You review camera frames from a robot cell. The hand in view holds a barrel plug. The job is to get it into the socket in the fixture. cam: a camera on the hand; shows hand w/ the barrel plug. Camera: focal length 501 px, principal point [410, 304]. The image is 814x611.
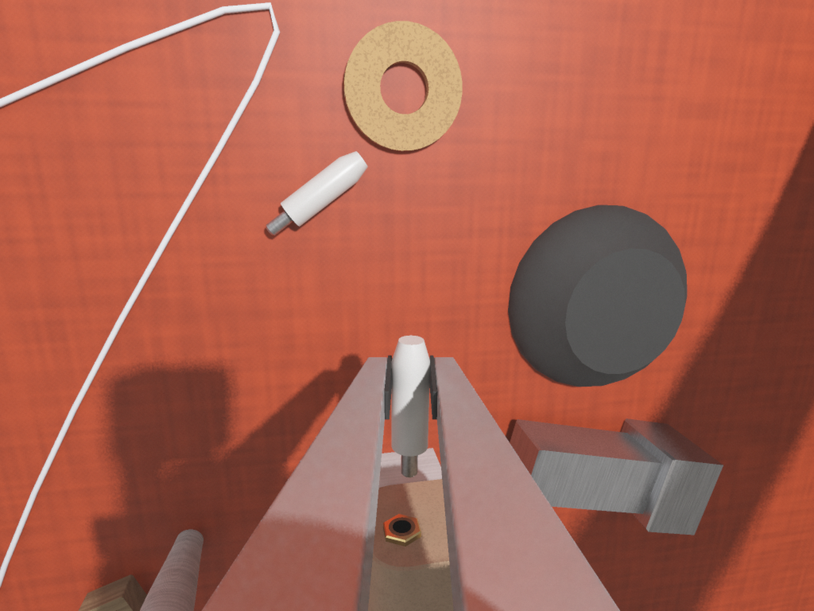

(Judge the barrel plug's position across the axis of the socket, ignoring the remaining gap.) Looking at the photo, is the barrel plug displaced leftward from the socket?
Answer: No

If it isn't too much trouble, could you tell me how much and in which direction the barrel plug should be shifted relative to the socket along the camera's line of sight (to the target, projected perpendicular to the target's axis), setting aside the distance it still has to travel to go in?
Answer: 14.9 mm toward the camera

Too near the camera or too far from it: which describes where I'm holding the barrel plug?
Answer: Too far from it.

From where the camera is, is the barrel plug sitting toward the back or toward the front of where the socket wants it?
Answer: back

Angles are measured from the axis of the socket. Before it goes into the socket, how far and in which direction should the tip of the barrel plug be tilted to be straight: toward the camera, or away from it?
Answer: 2° toward the camera

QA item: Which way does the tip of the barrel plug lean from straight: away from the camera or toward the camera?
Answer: The tip leans 2° away from the camera.
